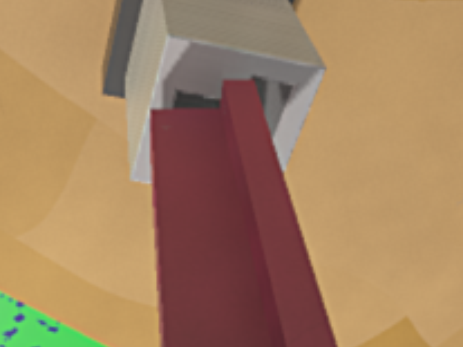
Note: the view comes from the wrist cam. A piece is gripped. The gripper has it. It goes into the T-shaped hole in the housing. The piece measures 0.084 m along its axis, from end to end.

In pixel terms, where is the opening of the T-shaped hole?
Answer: (223, 127)
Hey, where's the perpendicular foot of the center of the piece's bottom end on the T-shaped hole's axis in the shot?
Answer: (226, 137)
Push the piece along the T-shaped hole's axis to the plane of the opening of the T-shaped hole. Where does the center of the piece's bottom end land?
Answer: (196, 116)
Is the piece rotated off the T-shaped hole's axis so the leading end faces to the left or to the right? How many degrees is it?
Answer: 1° right
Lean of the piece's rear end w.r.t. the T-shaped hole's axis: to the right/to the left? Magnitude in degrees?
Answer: 1° left
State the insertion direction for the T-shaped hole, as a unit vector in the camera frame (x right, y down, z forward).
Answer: [-0.01, -0.65, 0.76]
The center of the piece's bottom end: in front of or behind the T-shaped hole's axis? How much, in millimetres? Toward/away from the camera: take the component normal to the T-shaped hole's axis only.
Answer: 3.8 mm in front
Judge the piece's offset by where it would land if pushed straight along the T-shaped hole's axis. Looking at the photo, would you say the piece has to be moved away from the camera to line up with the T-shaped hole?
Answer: Yes
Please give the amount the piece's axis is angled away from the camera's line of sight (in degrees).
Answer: 27
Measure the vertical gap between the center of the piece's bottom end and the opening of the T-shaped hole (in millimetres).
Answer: 4.4
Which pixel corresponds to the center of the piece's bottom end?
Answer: (198, 126)
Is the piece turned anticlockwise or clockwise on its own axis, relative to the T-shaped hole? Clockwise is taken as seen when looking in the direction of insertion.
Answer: Anticlockwise
